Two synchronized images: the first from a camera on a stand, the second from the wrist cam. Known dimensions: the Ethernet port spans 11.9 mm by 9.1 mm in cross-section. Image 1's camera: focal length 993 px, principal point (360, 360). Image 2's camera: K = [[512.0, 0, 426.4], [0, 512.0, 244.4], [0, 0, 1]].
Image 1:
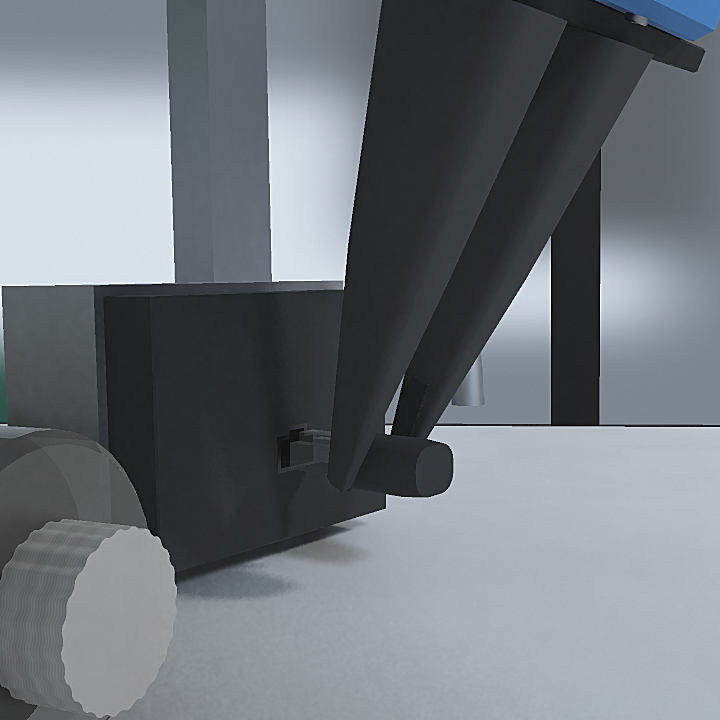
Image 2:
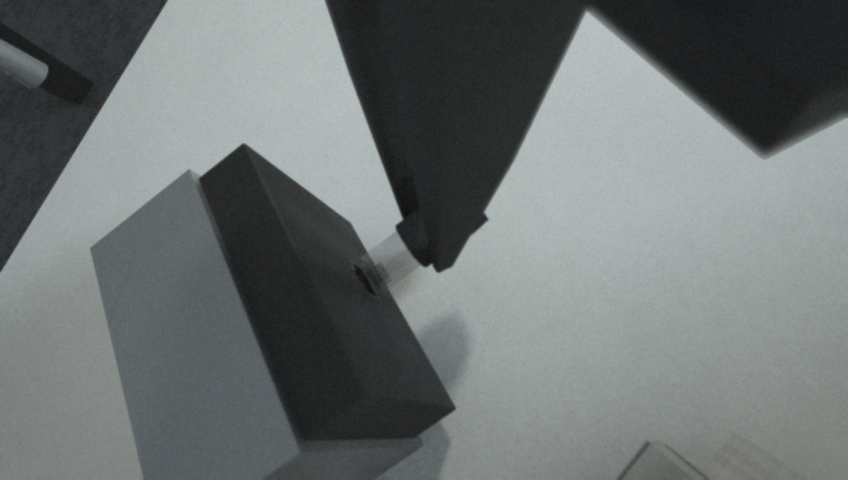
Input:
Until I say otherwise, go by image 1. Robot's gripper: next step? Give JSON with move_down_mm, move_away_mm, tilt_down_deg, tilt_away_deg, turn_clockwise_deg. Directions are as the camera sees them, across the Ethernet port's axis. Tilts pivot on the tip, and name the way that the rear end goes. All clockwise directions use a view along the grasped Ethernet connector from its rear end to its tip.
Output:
{"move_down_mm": 0.0, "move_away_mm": 0.0, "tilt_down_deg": 0, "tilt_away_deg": 0, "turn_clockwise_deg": 0}
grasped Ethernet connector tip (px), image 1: (305, 452)
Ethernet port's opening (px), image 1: (297, 451)
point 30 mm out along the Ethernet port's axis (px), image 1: (390, 464)
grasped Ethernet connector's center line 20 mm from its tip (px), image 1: (367, 460)
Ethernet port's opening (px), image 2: (364, 280)
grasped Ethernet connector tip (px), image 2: (372, 275)
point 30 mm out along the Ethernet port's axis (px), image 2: (441, 224)
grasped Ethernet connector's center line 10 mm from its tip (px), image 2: (397, 256)
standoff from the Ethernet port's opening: 2.8 mm
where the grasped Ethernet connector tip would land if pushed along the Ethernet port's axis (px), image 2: (364, 280)
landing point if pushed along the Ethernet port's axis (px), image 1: (297, 451)

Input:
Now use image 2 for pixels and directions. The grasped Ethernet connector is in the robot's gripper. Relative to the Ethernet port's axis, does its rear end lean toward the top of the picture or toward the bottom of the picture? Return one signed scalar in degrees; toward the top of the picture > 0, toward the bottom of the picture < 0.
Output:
0
